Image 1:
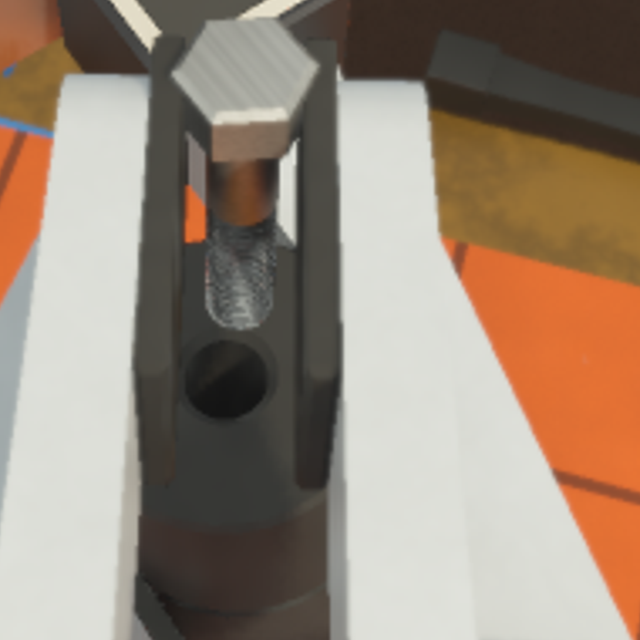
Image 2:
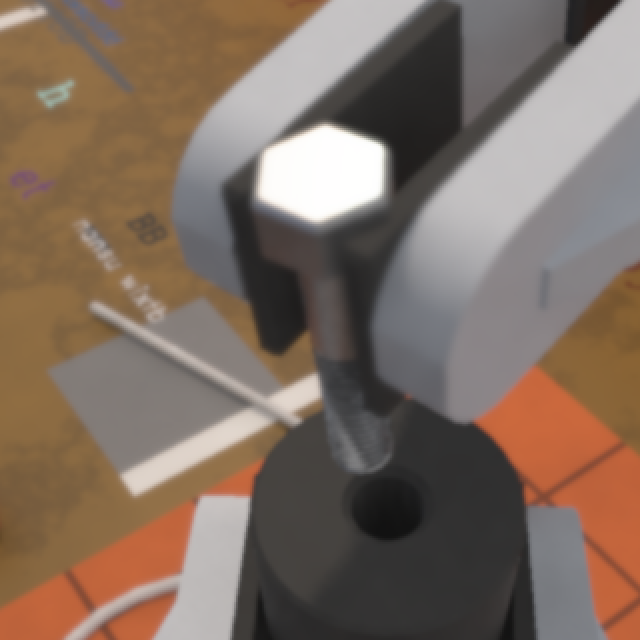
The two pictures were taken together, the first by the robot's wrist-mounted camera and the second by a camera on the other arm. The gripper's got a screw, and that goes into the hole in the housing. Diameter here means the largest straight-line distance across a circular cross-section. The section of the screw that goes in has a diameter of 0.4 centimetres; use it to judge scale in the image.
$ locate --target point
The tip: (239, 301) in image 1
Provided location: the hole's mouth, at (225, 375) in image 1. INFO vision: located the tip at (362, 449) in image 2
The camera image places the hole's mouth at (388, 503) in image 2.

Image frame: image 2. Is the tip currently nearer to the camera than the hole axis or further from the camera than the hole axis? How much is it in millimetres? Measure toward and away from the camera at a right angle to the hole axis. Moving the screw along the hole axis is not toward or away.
0.3 mm nearer
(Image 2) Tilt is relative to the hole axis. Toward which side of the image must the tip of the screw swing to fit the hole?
Left
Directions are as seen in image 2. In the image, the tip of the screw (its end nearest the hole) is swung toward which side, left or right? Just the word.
right
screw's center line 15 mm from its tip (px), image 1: (242, 156)
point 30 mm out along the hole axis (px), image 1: (188, 107)
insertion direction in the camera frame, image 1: [0.05, 0.60, 0.80]
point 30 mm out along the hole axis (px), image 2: (398, 168)
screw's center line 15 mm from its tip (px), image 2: (338, 289)
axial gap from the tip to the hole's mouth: 7.2 mm
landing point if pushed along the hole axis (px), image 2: (362, 507)
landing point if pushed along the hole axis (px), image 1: (245, 355)
